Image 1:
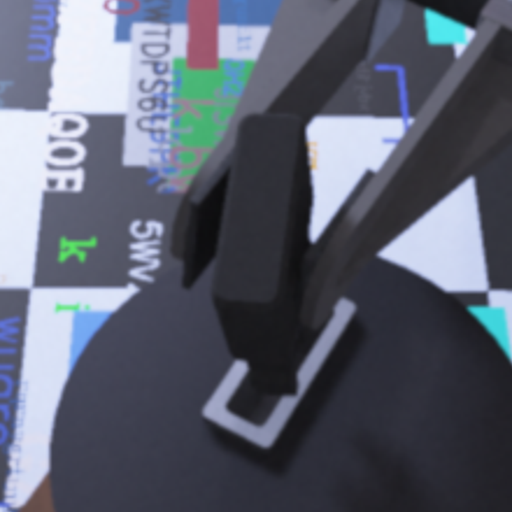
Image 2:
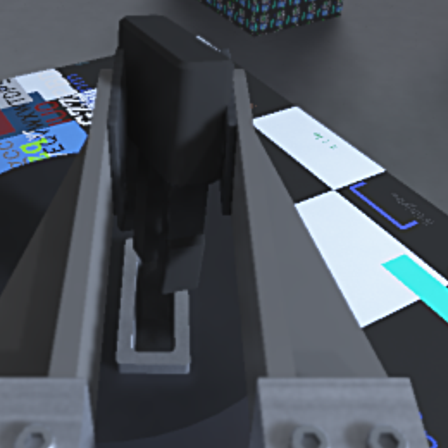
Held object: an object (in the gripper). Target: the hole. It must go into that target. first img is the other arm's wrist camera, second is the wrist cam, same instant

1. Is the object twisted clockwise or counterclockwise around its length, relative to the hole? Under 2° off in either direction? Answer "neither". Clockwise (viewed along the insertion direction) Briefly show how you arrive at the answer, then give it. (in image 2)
Across its bottom, its midline runs from (136, 257) to (172, 251)
Matched to the hole, that would run from (135, 253) to (173, 255)
So it's rolled about 22° counterclockwise
Final answer: Counterclockwise

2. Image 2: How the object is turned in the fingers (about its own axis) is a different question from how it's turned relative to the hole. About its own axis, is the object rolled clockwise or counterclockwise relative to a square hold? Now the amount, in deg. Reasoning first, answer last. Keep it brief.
Across its bottom, its midline runs from (136, 257) to (172, 251)
Square in the fingers, that would run from (135, 253) to (173, 255)
So it's rolled about 22° counterclockwise
Final answer: 22° counterclockwise

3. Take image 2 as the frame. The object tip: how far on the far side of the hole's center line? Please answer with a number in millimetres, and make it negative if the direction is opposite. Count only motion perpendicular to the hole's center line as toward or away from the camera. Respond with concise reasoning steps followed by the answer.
Image 2: bottom at (154, 254), hole at (154, 295)
Image 1: bottom at (285, 327), hole at (281, 357)
Let g be the gap along the axis, d the offset away from image 2's camera, and s the offset to the right in image 2
s ≈ -0.2 mm
In image 2 it looks 8.4 mm out along the axis: 0.7 g + 0.71 d = 8.4
In image 1 it looks 5.6 mm out along the axis: 0.5 g - 0.79 d + 0.36 s = 5.6
Solving: g = 11.7 mm, d = 0.3 mm
Final answer: 0.3

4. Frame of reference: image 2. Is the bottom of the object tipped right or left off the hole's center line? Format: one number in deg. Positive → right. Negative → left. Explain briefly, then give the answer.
Bottom at (154, 254)
30 mm back along its center line: (165, 121)
If it were straight, that would be at (157, 133)
The difference has a component of 7.7 px right
At about 5.25 px/mm, that's 7.7 / 5.25 = 1.5 mm
Its tail end leans asin(1.5 / 30) = 3° that way, so its bottom points left
Final answer: -3

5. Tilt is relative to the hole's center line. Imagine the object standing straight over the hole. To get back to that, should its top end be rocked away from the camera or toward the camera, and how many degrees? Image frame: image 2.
Toward the camera, 10 degrees.

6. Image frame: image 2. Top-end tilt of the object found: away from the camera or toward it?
The top end is tilted 10° away from the camera.
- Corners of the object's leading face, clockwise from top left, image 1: (273, 261), (314, 264), (297, 397), (254, 393)
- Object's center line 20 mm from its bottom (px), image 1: (275, 281)
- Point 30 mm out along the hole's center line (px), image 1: (289, 272)
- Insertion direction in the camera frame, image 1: [-0.08, 0.54, 0.84]
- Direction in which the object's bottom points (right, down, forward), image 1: [0.05, 0.42, 0.91]
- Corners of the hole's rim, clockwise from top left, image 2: (137, 247), (174, 247), (175, 352), (131, 352)
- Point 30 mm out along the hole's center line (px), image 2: (157, 184)
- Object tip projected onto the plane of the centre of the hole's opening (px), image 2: (154, 295)
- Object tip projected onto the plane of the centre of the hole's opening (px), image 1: (282, 358)
